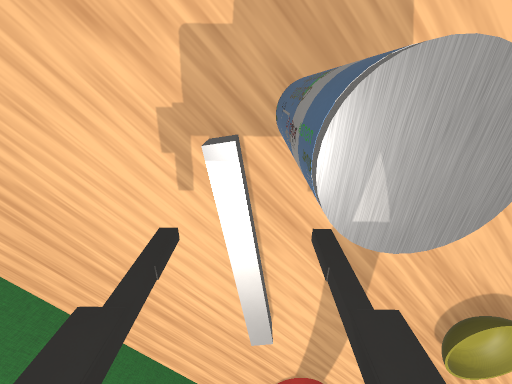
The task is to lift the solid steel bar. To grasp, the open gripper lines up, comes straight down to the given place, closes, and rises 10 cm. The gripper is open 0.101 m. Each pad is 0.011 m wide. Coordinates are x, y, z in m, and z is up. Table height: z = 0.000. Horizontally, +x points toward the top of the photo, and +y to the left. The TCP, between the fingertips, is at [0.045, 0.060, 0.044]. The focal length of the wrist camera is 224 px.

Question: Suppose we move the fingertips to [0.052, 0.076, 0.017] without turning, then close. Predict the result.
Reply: It swings in the fingers, since they grip too far from its center of mass.

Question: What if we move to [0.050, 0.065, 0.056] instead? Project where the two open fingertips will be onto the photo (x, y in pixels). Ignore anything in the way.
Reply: [165, 237] and [309, 238]
